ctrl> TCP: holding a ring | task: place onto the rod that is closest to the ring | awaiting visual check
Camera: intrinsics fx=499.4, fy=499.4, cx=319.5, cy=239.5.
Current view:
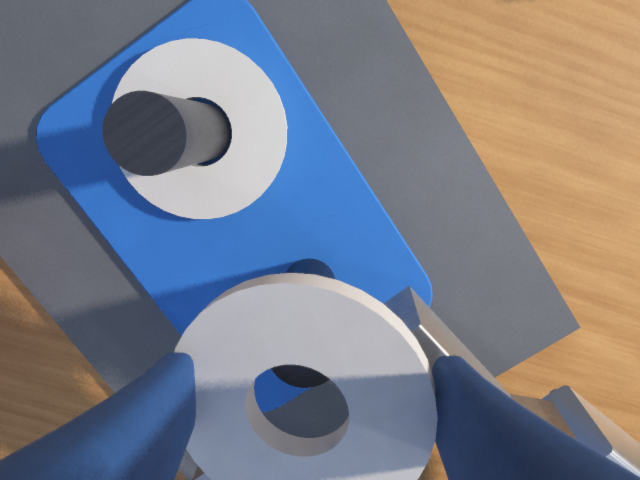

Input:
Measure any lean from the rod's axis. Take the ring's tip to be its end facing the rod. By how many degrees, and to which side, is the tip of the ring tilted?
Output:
10° to the right

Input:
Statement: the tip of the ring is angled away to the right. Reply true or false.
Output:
true

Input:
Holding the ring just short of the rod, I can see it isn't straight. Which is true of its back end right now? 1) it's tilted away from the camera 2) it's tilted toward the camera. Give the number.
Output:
1

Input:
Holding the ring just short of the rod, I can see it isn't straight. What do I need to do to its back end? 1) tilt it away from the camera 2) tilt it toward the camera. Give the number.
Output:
2

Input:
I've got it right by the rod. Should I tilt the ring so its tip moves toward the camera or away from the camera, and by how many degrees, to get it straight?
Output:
Tip away from the camera, 5°

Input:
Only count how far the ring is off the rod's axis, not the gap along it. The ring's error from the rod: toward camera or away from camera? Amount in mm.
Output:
Away from camera, 2 mm.
